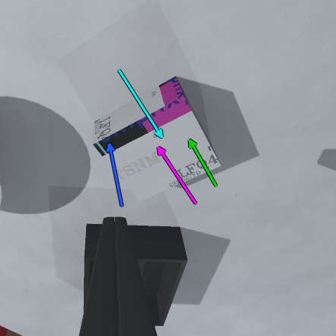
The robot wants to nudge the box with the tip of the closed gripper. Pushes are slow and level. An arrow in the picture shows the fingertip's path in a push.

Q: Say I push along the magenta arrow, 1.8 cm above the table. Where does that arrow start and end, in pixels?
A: From (195, 202) to (158, 147)

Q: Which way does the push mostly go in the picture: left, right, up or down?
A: up

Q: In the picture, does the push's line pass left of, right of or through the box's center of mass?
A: Through it

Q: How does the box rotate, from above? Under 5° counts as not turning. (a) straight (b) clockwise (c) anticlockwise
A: a
